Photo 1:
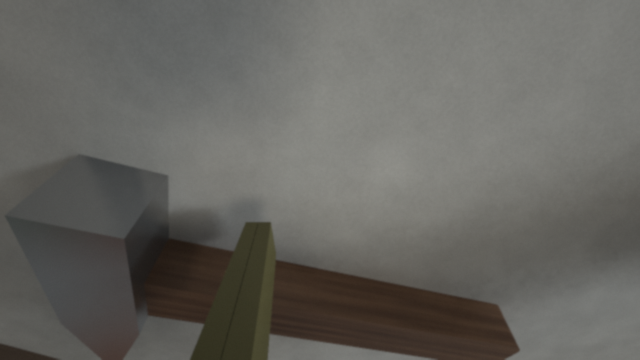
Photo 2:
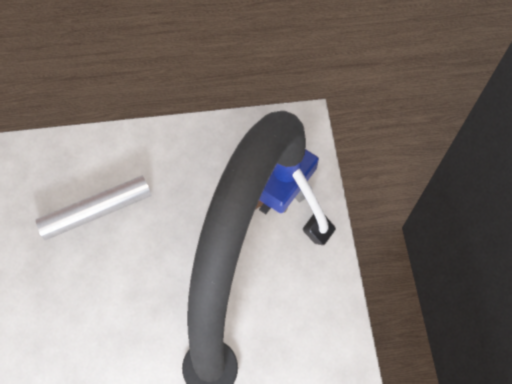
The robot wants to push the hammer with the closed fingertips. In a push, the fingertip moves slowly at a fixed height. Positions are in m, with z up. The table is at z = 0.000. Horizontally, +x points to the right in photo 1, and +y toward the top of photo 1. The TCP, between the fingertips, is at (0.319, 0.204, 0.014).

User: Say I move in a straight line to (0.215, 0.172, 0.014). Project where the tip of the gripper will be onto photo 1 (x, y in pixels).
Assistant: (23, 284)

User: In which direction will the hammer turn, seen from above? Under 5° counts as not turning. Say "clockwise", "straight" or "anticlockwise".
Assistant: anticlockwise

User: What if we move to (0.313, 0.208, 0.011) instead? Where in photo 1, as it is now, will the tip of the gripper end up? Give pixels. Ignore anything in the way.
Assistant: (246, 220)
